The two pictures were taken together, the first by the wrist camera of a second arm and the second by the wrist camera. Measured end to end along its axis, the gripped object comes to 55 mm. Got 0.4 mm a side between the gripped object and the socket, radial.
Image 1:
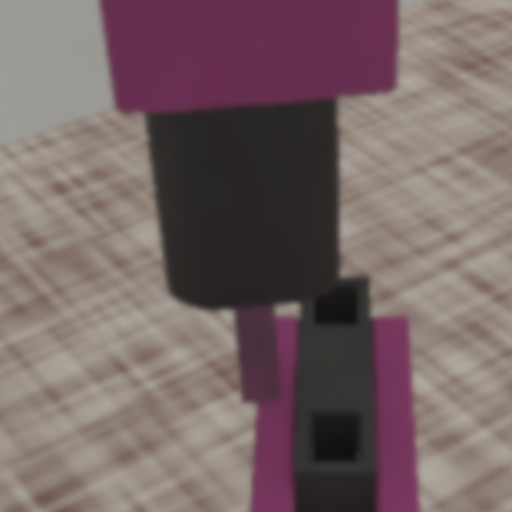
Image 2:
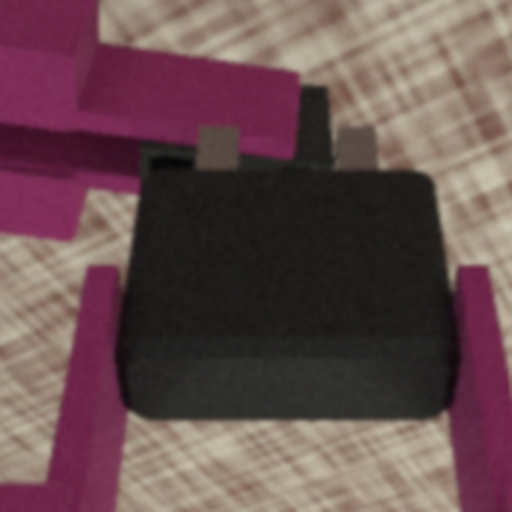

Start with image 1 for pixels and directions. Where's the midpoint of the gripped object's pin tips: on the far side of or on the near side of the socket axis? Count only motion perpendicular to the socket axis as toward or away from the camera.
Far side
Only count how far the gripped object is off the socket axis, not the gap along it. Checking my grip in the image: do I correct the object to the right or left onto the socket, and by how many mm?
Right, 9 mm
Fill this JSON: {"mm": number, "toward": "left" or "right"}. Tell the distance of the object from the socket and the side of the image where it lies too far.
{"mm": 9, "toward": "left"}
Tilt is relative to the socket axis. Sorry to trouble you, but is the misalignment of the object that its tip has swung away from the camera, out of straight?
Yes
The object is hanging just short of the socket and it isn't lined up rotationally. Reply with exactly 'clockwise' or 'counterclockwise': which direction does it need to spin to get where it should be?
clockwise
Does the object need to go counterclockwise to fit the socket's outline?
No
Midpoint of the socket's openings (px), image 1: [335, 365]
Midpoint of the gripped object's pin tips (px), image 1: [250, 318]
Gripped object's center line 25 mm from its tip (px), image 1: [234, 119]
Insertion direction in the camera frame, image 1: [0.00, 0.75, 0.66]
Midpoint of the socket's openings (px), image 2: [236, 174]
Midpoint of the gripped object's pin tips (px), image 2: [287, 135]
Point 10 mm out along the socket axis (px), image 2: [236, 213]
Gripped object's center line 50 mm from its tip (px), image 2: [287, 361]
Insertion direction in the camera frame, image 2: [-0.03, -0.73, 0.68]
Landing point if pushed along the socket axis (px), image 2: [287, 133]
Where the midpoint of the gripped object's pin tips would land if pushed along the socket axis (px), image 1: [250, 322]
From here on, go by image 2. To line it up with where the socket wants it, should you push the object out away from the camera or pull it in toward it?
Push out
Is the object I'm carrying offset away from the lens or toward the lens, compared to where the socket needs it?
It's offset toward the lens.
